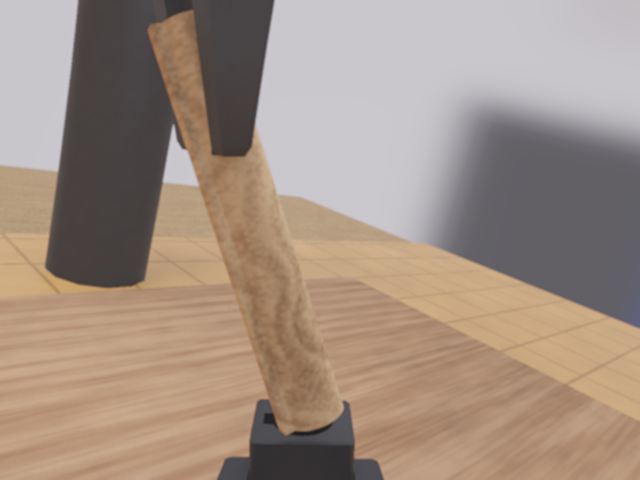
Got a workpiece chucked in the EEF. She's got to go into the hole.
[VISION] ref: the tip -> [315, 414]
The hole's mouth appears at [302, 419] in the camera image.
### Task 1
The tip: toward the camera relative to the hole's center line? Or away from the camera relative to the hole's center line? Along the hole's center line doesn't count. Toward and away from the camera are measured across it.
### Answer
Toward
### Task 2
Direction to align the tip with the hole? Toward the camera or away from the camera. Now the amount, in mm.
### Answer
Away, 7 mm
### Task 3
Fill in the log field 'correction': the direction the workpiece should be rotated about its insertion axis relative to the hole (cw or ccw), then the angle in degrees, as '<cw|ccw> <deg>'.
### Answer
cw 29
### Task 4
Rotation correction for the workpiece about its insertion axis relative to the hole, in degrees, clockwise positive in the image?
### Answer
+29
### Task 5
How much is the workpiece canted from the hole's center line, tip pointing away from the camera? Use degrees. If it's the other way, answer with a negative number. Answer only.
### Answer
-3
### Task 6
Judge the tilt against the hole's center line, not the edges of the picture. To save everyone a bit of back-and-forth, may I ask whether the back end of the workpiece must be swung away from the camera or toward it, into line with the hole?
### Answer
Toward
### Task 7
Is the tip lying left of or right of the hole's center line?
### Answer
Right
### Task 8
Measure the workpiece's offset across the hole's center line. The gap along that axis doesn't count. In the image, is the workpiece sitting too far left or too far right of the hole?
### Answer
Right
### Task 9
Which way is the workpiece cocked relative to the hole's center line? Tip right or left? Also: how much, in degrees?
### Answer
Right, 18 degrees
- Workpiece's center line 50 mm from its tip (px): [237, 167]
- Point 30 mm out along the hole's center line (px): [306, 281]
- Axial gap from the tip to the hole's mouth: 5 mm
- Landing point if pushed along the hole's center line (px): [315, 438]
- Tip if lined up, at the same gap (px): [303, 397]
